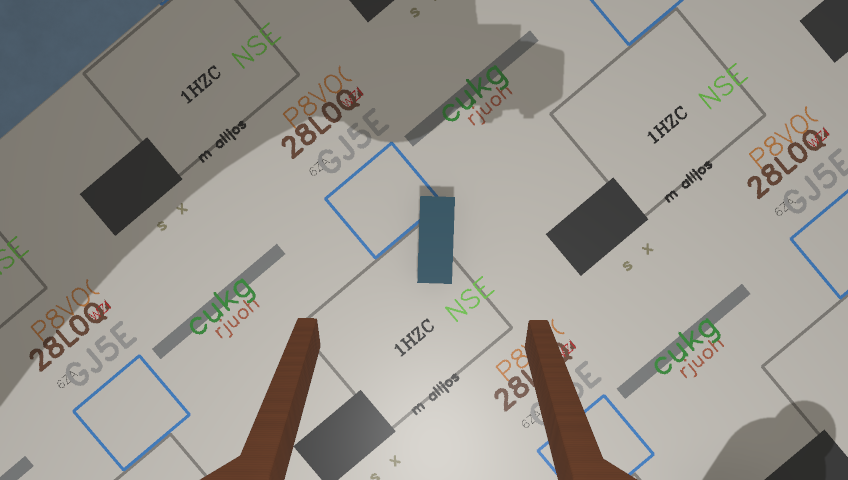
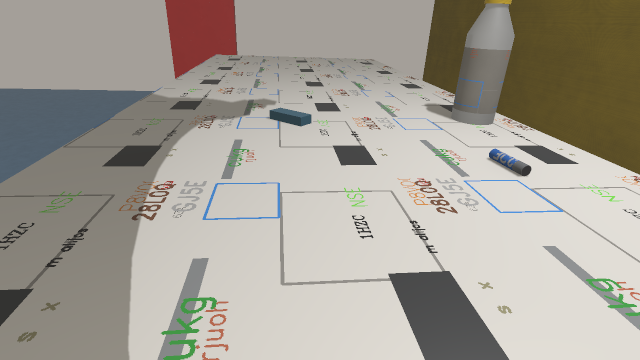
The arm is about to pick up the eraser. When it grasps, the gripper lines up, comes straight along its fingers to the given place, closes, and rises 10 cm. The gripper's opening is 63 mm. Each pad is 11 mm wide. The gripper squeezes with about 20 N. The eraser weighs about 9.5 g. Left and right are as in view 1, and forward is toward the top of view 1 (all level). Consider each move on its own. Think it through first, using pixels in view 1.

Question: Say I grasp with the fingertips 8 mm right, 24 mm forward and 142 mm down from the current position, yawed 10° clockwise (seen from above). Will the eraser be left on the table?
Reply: Open fingertips: (385, 236) and (488, 255)
Their height above the table: 8 mm
Way in: clear.
The fingers overlap it by 7 mm from their tips.
Width at the pads: 21 mm
Once gripped, the pads press on it about 5° from head-on.
Weight: about 9.5 g
Center of mass: (435, 239)
The pads can hold that.
Answer: No.

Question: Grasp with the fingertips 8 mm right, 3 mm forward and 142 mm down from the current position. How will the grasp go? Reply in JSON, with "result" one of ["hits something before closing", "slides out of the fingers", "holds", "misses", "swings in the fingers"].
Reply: Open fingertips: (383, 280) and (489, 281)
Their height above the table: 8 mm
Way in: clear.
The fingers overlap it by 3 mm from their tips.
Width at the pads: 20 mm
Once gripped, the pads press on it head-on.
Weight: about 9.5 g
Center of mass: (435, 239)
The pads can hold that.
Answer: {"result": "holds"}

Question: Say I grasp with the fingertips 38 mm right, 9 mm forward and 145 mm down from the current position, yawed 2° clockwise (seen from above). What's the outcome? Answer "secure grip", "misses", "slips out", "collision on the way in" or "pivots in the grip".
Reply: Open fingertips: (433, 267) and (537, 272)
Their height above the table: 5 mm
Way in: a finger hits the eraser at (422, 282).
Answer: collision on the way in
